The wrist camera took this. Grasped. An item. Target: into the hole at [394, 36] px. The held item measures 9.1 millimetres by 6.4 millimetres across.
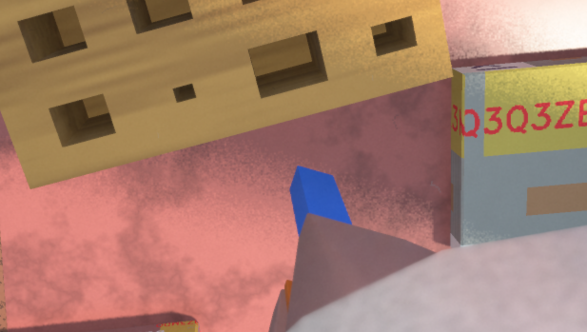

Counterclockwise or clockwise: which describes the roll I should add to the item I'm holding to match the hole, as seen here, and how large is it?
Counterclockwise, 31°.
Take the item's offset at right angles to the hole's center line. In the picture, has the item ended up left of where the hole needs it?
Yes
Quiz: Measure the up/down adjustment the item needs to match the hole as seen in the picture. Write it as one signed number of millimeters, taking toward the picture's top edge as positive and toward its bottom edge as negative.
+34.4 mm
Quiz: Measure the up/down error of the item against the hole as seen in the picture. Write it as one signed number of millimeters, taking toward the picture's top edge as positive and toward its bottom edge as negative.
-34.4 mm
